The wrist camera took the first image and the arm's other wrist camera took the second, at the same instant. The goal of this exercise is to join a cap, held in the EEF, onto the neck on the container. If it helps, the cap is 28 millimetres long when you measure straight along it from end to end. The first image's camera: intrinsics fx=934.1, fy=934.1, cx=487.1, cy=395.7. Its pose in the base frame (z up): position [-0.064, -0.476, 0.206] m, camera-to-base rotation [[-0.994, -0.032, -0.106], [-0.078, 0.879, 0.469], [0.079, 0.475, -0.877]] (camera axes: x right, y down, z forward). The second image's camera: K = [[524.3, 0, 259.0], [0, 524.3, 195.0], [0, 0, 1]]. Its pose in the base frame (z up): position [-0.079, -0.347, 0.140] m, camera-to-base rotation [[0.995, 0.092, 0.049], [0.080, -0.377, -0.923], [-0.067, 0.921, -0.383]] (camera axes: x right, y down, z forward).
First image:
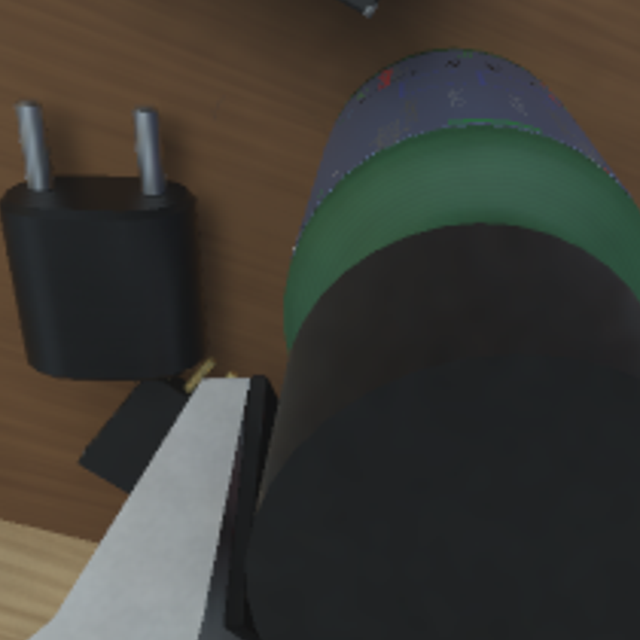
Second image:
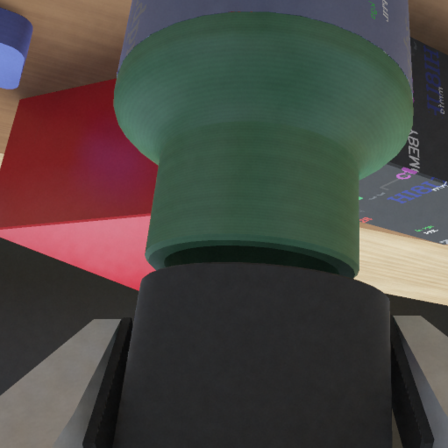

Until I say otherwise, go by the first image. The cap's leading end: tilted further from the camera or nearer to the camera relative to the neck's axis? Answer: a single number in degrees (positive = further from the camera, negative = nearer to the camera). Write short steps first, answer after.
If it were straight, the cap would be seen about 29° from end-on
It's seen about 30° from end-on
Its rear end leans 30 - 29 = 1° further from the camera, so its leading end points nearer to the camera
Answer: -1
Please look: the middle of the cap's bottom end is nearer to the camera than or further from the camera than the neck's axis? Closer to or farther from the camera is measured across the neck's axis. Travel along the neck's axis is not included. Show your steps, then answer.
The first image: leading end at (476, 405), neck at (495, 423)
The second image: leading end at (264, 296), neck at (251, 271)
Let g be the gap along the axis, d the offset away from the first image's camera, and s the offset to the right in the first image
s ≈ -1.7 mm
In the first image it looks -2.1 mm out along the axis: 0.51 g + 0.86 d + 0.01 s = -2.1
In the second image it looks 3.7 mm out along the axis: 0.97 g - 0.24 d + 0.04 s = 3.7
Solving: g = 2.9 mm, d = -4.1 mm
Answer: Nearer
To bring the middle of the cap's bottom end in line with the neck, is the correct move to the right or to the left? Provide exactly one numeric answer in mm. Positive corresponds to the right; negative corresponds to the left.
1.7
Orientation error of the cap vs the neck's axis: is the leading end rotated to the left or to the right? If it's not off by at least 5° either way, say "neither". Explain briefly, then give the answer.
Leading end at (476, 405)
20 mm back along its center line: (495, 522)
If it were straight, that would be at (493, 521)
The difference has a component of 2.5 px to the right
At about 11.92 px/mm, that's 2.5 / 11.92 = 0.2 mm
Its rear end leans asin(0.2 / 20) = 1° that way, so its leading end points to the left
Answer: neither
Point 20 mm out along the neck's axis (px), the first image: (515, 535)
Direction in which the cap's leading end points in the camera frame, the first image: [-0.09, -0.48, 0.87]
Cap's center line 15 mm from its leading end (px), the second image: (256, 396)
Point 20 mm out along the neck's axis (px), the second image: (241, 410)
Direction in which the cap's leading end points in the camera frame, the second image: [0.08, -0.92, 0.39]
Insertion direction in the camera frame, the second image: [0.07, -0.92, 0.38]
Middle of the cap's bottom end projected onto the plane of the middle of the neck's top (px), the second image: (265, 278)
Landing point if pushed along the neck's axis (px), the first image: (474, 392)
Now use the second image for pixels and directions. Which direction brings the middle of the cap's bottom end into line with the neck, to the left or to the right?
Left
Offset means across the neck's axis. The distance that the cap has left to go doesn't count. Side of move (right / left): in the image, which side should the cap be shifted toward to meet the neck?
Left
